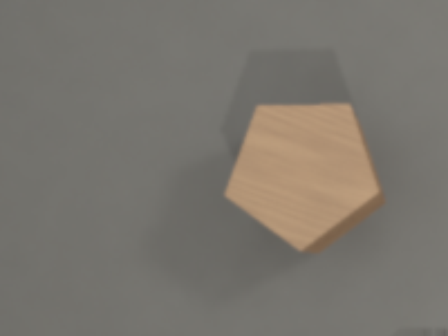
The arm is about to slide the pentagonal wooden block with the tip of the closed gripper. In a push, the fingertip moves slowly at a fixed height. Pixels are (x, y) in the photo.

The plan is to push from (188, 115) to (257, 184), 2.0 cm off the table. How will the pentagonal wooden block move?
It slides, and turns counterclockwise by about 35° (seen from above).
